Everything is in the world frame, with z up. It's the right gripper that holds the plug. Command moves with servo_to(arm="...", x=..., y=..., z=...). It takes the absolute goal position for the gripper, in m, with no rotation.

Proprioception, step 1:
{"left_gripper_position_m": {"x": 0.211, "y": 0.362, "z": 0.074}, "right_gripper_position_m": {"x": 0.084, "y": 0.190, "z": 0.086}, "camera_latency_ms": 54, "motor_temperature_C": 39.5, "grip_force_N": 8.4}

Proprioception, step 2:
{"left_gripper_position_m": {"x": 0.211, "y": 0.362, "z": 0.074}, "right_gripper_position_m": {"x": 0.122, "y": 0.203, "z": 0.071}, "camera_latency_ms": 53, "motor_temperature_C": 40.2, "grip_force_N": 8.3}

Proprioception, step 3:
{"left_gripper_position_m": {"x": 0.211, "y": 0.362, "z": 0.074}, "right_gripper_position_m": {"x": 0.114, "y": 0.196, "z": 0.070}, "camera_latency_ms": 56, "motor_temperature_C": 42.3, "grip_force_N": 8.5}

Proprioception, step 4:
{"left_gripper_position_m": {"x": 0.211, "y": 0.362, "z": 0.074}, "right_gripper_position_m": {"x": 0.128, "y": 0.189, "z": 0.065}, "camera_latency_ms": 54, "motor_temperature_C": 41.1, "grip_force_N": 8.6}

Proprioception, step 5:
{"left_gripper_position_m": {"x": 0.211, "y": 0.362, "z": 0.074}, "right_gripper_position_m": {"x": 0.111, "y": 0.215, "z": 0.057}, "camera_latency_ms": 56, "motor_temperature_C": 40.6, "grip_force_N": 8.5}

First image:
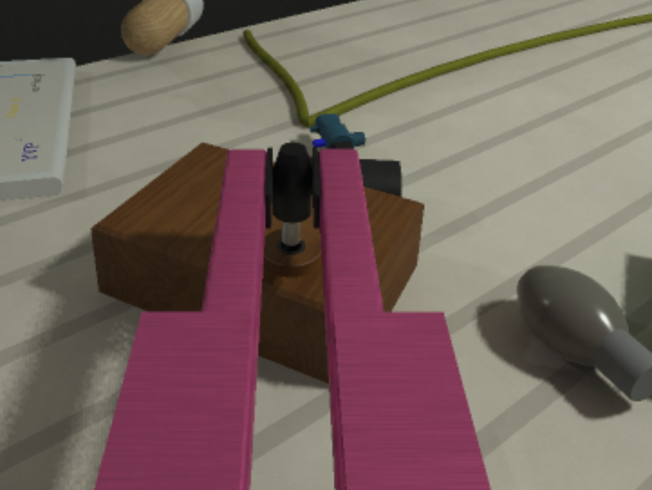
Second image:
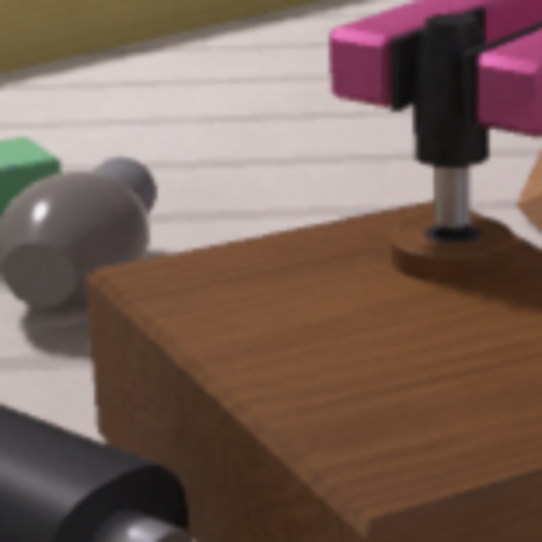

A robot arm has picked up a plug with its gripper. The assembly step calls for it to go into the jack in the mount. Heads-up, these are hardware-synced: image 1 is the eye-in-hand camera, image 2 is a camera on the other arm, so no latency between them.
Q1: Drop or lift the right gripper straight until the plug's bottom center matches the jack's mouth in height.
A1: servo_to(arm="right", x=0.111, y=0.215, z=0.056)
